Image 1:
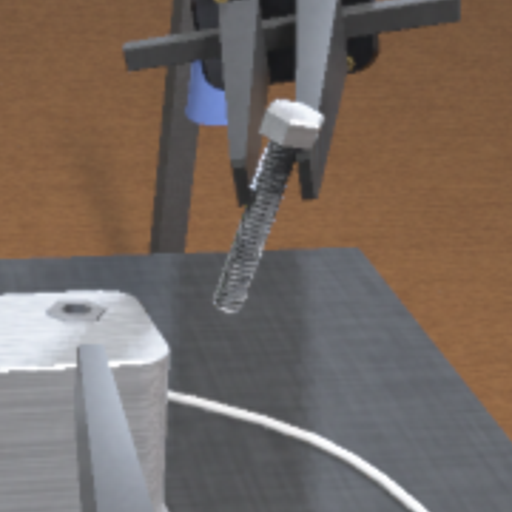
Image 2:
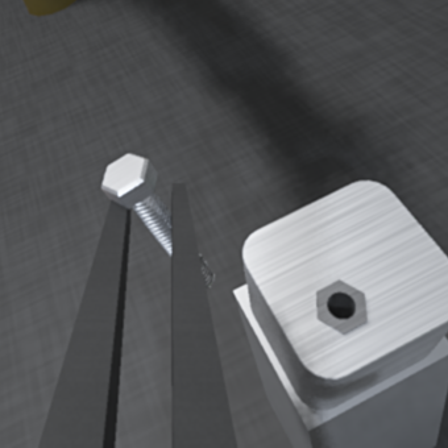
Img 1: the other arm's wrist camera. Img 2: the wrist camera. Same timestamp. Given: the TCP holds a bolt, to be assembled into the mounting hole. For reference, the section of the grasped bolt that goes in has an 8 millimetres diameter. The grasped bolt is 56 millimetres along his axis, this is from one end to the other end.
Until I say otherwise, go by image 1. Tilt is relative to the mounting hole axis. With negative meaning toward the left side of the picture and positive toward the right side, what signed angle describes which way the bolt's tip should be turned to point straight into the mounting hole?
+13°
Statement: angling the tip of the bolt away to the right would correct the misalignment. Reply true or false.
true
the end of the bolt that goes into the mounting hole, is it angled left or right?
left
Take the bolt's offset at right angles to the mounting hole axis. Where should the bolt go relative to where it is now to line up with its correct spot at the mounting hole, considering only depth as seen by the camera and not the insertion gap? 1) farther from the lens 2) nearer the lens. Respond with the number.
1
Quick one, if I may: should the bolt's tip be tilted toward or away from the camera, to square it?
Toward
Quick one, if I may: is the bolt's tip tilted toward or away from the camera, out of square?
Away
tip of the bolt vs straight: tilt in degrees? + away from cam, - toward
+12°
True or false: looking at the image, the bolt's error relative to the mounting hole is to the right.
True
